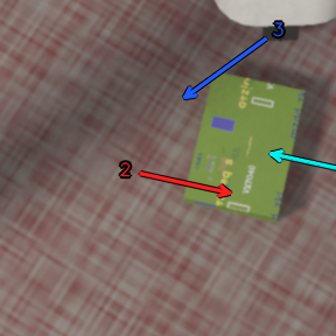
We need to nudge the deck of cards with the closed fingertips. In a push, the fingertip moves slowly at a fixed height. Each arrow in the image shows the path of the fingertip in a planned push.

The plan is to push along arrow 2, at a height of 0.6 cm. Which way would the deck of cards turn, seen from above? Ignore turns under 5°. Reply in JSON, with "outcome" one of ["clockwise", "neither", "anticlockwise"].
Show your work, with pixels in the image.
The push goes from (141, 173) to (229, 192).
In the image, it goes mostly right.
The center of mass is at (245, 146).
The push's line passes below the center of mass.
Pushing right, below the center of mass, turns it counterclockwise.
Answer: {"outcome": "anticlockwise"}
